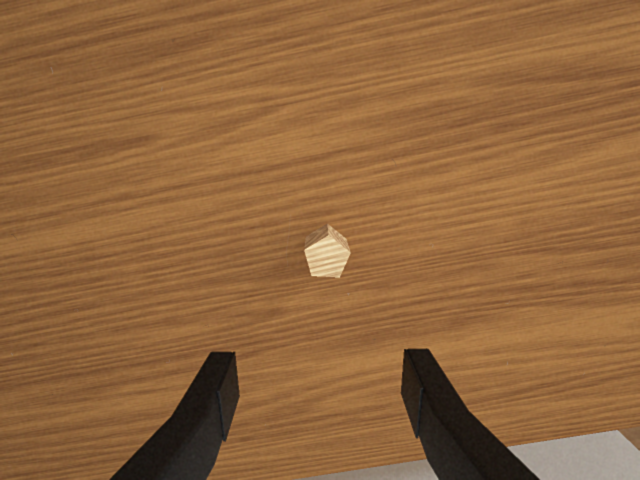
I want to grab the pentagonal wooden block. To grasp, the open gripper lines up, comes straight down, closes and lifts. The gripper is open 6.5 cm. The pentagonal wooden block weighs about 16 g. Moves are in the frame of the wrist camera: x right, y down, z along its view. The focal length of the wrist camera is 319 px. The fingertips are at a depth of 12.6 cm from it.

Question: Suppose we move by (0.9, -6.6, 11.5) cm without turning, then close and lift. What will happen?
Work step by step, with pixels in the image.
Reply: Open fingertips: (288, 222) and (374, 221)
Their height above the table: 1.9 cm
Way in: clear.
The fingers overlap it by 1.6 cm from their tips.
They only catch its edge, so the first finger pushes it aside.
Answer: A finger catches its edge, and pushes it aside.

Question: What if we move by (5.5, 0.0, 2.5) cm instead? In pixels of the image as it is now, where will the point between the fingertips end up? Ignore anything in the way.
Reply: (436, 350)

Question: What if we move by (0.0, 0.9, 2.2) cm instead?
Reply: (320, 373)

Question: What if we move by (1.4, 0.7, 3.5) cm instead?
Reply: (347, 357)

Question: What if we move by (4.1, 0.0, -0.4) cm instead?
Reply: (426, 377)
